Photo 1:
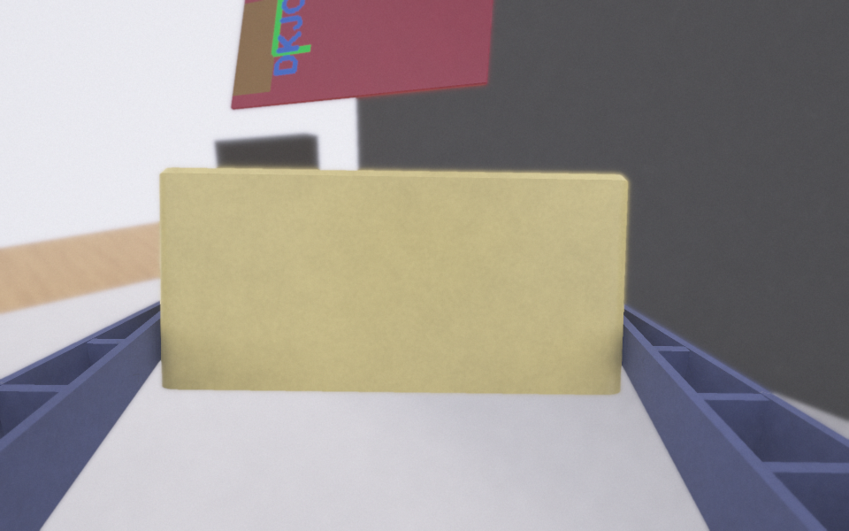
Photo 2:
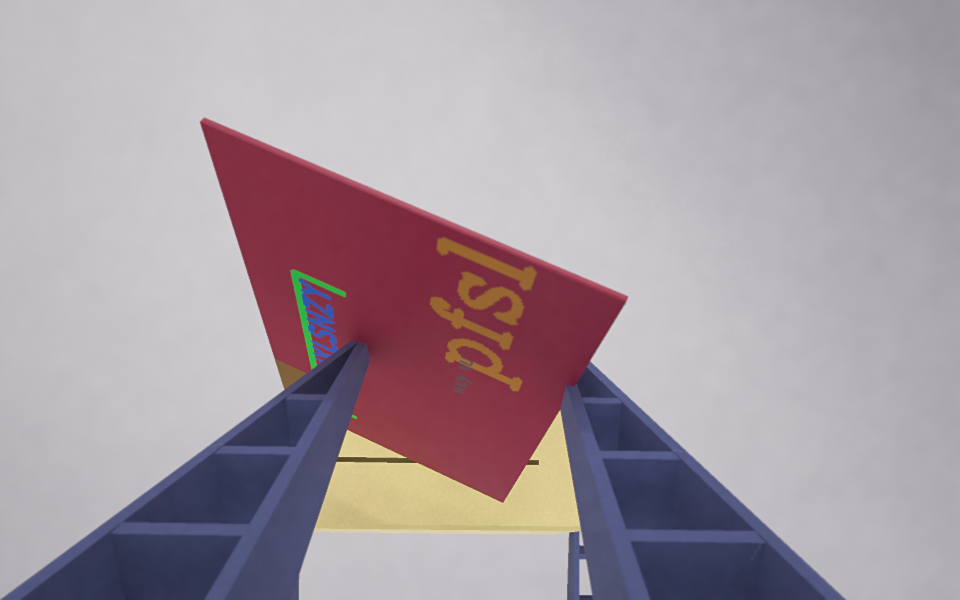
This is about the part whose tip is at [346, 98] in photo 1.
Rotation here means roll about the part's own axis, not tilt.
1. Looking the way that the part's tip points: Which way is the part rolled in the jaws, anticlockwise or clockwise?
Clockwise

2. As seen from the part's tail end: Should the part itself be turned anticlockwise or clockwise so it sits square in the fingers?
Anticlockwise

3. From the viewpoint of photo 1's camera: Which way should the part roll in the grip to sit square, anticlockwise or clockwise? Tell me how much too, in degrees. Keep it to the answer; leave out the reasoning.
Clockwise, 22°
